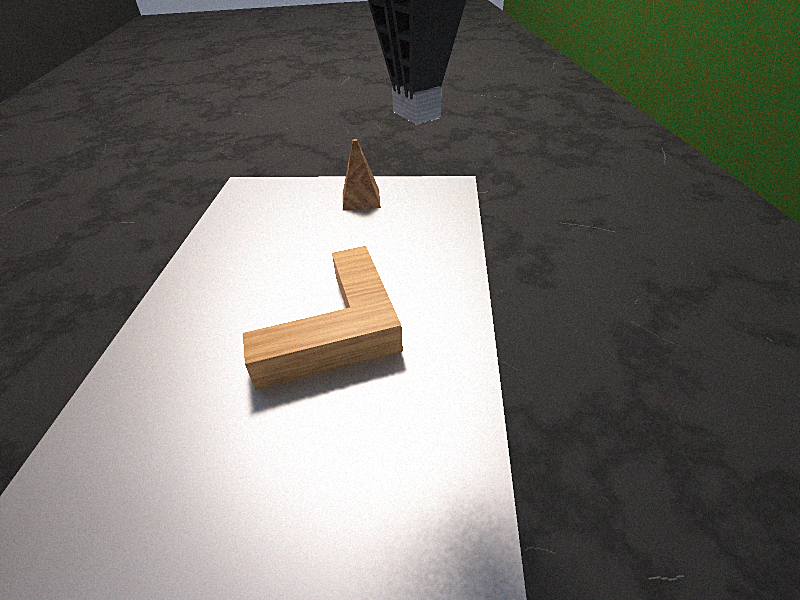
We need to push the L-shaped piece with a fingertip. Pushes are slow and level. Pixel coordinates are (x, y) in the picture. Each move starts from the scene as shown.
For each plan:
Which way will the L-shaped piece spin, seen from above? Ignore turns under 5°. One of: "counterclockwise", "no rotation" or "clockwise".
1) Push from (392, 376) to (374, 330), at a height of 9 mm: counterclockwise
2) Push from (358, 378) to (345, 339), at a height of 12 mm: no rotation
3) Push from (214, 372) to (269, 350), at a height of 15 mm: no rotation
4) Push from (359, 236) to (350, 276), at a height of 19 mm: no rotation
